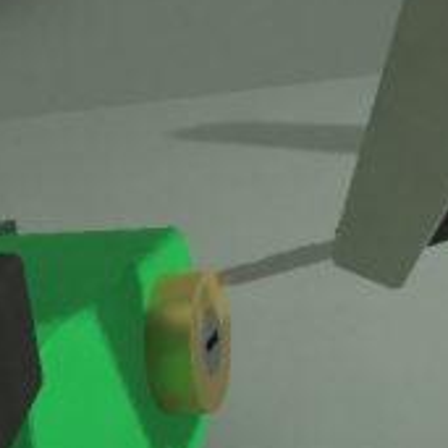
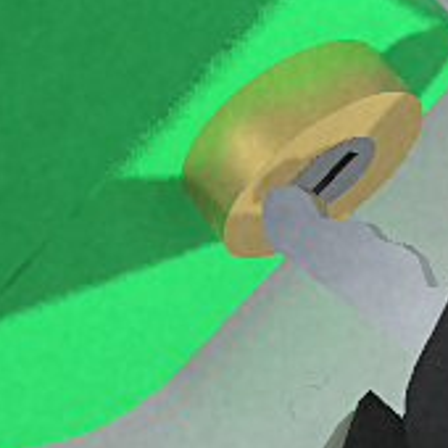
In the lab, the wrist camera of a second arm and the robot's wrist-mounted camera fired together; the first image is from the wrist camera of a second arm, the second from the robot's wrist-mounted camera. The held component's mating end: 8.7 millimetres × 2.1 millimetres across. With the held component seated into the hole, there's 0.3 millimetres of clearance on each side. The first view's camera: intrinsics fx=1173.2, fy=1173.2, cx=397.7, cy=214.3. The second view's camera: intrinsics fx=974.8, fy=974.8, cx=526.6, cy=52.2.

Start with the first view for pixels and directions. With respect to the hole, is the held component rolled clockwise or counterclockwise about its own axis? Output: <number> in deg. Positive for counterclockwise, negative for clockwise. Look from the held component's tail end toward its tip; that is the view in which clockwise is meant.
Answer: 0
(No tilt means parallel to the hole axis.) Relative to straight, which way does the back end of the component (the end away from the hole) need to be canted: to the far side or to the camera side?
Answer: Camera side
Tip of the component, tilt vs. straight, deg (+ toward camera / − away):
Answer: 15°
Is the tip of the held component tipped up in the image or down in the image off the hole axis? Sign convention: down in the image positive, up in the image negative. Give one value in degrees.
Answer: 14
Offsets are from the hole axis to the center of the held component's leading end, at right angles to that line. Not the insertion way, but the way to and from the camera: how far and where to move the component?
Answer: 6 mm farther from the camera
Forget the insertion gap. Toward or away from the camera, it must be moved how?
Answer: Away from the camera
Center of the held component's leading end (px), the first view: [216, 280]
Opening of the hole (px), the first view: [211, 341]
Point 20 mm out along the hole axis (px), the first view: [303, 338]
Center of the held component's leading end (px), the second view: [272, 197]
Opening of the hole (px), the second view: [329, 177]
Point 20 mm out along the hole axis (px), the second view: [422, 294]
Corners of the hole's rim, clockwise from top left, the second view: [348, 151], [358, 152], [310, 202], [299, 201]
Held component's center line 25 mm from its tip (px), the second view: [431, 309]
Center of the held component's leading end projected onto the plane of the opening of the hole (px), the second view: [257, 178]
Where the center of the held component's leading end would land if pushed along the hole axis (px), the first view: [202, 280]
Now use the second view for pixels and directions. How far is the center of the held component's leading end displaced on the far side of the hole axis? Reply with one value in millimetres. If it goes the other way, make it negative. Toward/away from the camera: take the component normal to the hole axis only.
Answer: -13
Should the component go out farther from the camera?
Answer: Yes
